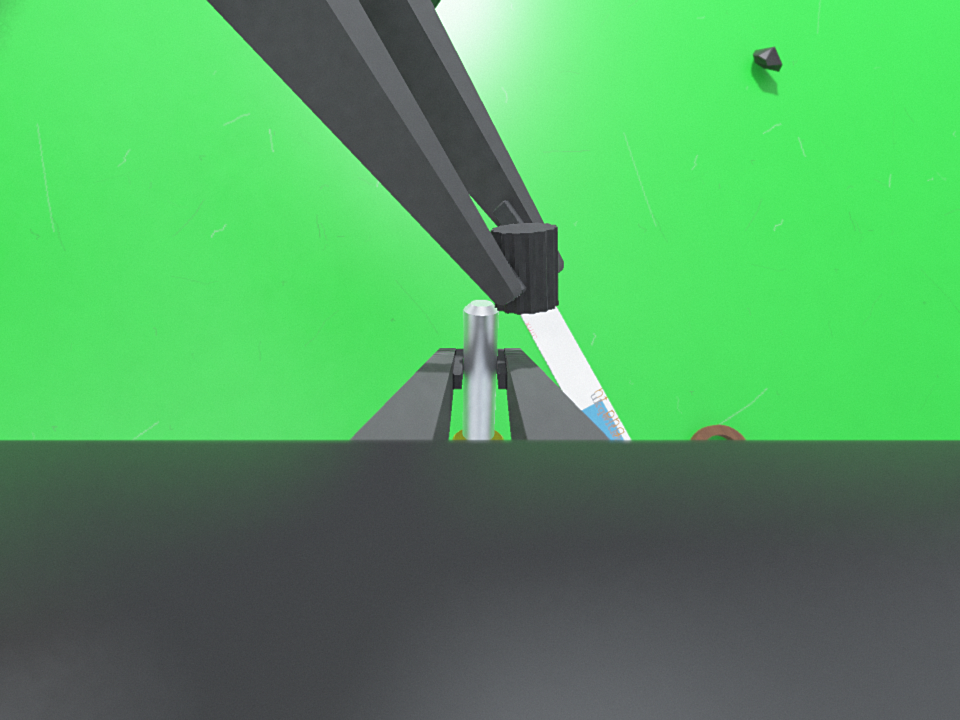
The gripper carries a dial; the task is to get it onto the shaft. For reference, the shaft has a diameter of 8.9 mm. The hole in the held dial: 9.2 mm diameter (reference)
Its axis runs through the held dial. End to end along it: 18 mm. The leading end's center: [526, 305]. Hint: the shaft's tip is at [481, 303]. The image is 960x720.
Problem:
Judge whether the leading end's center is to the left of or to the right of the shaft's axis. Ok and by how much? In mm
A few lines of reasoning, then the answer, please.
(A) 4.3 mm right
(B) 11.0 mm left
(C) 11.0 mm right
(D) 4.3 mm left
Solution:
Leading end at [526, 305], shaft at [481, 303]
Gap along the axis ≈ 1.9 mm
Pushed straight on, it lands at [526, 312]
Its miss has a component of 44.9 px to the right
Scale that way ≈ 4.08 px/mm
Offset = 44.9 / 4.08 = 11.0 mm
So: C
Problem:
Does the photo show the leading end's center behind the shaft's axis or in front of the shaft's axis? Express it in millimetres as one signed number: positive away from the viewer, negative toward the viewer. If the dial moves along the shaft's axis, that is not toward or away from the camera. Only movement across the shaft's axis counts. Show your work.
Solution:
Leading end at [526, 305], shaft at [481, 303]
Gap along the axis ≈ 1.9 mm
Pushed straight on, it lands at [526, 312]
Its miss has a component of 8.2 px toward the viewer
Scale that way ≈ 1.34 px/mm
Offset = 8.2 / 1.34 = 6.1 mm
So: -6.1
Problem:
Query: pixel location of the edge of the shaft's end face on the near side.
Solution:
[480, 306]
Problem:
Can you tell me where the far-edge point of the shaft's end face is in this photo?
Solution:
[481, 299]
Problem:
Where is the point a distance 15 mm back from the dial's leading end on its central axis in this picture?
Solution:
[524, 242]
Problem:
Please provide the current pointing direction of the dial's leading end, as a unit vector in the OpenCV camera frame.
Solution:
[0.06, 0.93, 0.37]
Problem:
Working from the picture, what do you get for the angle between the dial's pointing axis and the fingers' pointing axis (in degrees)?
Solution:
38°
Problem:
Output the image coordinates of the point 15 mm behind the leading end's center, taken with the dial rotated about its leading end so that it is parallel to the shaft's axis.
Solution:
[530, 242]
